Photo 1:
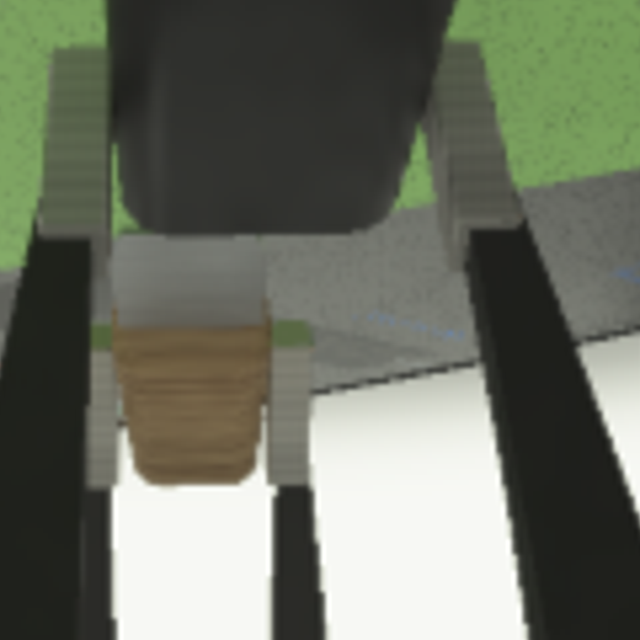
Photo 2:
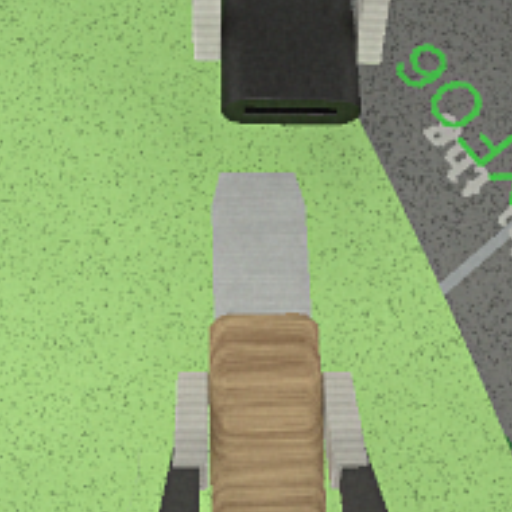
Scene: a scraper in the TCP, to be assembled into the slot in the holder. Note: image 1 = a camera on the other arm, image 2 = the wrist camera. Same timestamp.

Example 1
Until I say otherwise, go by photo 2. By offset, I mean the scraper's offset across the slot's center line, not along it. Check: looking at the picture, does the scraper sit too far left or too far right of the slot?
Too far left

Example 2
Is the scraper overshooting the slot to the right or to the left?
left

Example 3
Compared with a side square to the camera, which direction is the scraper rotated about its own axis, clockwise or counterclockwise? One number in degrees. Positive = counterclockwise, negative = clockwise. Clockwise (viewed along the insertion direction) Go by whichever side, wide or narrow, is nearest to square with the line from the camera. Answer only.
-4
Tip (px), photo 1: (187, 230)
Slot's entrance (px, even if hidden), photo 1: (257, 190)
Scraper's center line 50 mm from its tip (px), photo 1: (192, 357)
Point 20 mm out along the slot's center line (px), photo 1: (250, 254)
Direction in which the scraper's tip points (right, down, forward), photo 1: [-0.04, -0.51, -0.86]
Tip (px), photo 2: (257, 173)
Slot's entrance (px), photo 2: (290, 111)
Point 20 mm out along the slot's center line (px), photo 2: (293, 191)
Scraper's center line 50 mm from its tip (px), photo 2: (265, 398)
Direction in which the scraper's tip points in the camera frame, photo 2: [-0.02, -0.97, 0.23]
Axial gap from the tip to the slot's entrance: 15.1 mm
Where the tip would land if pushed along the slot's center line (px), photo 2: (255, 113)
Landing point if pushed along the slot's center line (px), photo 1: (188, 180)
